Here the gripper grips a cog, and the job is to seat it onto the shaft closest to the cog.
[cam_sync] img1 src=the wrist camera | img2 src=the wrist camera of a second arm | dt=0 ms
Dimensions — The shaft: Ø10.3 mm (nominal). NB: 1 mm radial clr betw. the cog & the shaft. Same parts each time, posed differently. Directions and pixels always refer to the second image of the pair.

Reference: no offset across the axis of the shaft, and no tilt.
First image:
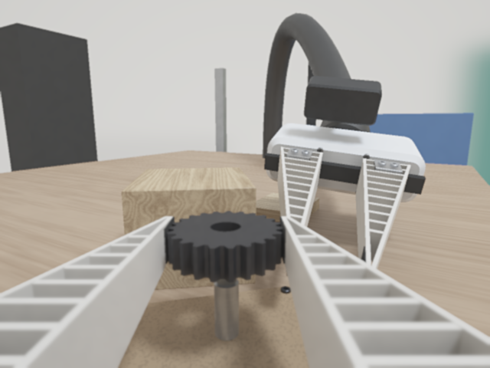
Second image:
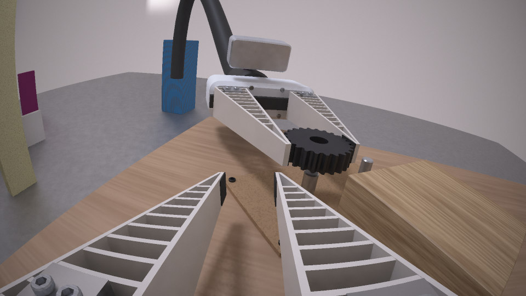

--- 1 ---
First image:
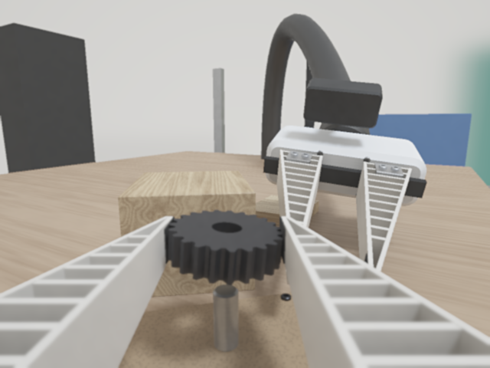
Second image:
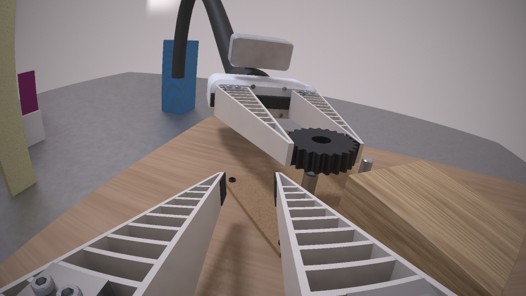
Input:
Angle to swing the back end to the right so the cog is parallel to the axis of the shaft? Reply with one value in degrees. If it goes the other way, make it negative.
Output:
5
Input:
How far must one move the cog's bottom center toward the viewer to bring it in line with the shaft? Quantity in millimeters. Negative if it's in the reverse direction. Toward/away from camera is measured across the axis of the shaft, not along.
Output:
-3.2
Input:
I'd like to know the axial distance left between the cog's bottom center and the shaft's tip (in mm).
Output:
12.8 mm

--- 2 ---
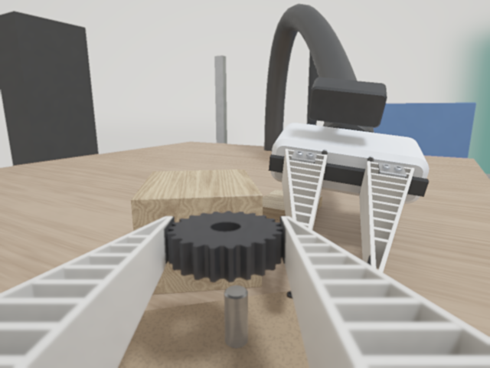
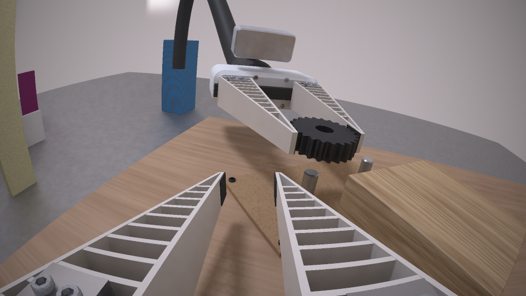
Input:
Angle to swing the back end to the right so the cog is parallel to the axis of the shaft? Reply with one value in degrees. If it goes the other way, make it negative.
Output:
-1
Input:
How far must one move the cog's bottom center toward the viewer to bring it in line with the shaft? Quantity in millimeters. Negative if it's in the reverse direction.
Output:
4.2
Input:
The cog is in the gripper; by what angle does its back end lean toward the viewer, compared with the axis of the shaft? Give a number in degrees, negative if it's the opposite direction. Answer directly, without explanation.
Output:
2
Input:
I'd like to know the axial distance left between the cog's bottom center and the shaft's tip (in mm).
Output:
17.6 mm
